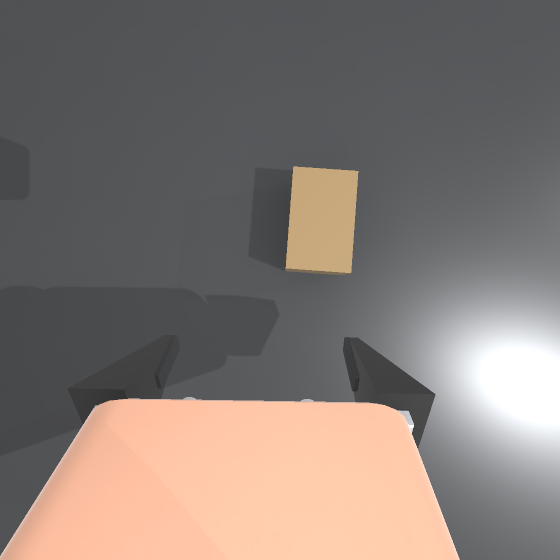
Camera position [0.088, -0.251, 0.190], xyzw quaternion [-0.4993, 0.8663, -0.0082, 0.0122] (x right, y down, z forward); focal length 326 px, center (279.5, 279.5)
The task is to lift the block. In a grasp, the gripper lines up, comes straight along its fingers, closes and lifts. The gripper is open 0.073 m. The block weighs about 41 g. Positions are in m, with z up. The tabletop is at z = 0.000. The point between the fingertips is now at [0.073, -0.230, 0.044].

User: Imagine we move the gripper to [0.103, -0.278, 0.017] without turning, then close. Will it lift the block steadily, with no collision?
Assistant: Yes.

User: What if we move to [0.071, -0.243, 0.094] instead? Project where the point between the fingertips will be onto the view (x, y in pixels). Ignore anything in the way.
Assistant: [290, 353]

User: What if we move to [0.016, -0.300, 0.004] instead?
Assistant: [423, 356]

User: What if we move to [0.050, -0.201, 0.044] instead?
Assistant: [228, 419]

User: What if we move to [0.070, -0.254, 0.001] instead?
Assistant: [304, 313]
